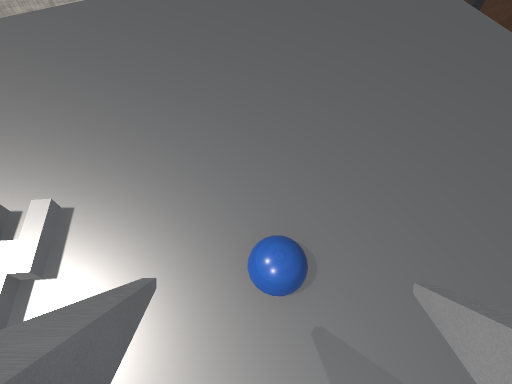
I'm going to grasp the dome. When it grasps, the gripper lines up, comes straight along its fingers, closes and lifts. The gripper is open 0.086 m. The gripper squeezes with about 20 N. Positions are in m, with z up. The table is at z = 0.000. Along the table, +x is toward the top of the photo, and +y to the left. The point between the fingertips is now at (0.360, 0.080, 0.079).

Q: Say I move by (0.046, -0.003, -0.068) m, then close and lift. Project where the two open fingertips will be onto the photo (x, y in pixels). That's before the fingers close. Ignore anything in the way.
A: (204, 235) and (348, 238)

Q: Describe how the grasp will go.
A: It slips out as the fingers close.
